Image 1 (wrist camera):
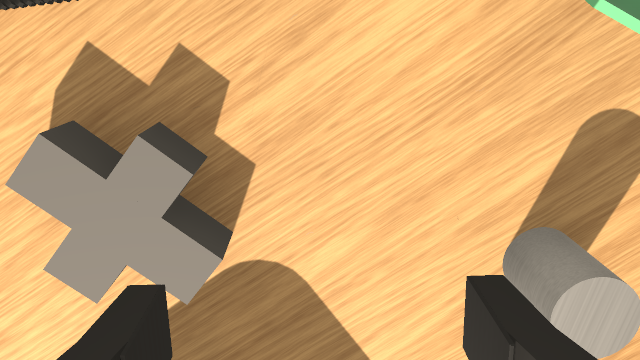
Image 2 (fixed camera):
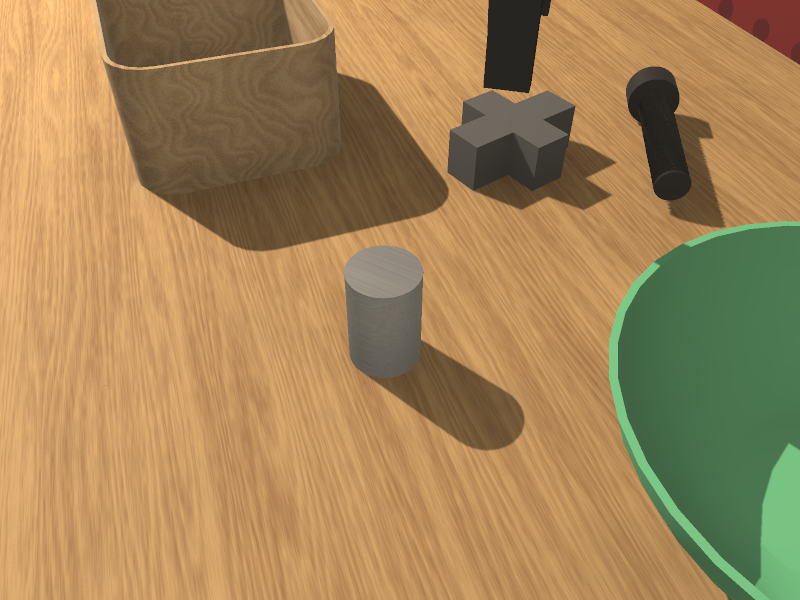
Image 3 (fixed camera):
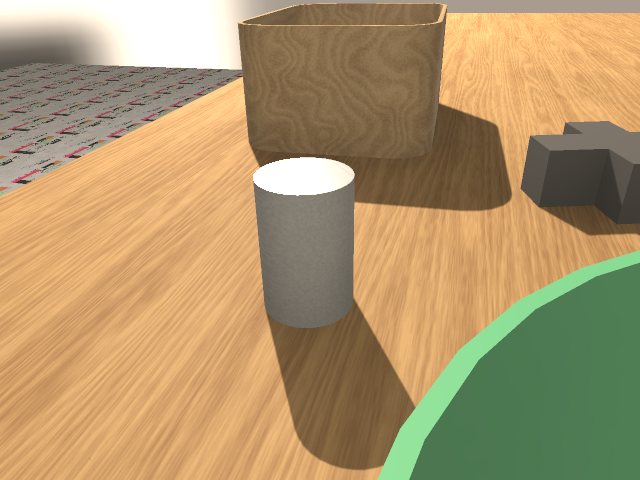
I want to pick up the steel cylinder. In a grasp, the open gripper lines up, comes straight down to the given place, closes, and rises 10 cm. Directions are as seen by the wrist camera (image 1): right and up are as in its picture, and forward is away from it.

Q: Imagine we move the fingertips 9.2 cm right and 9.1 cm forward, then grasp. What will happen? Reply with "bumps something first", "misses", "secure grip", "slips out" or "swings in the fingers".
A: secure grip

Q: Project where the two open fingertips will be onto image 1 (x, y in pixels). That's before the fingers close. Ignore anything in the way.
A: (466, 260) and (635, 255)

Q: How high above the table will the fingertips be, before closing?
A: 1.8 cm
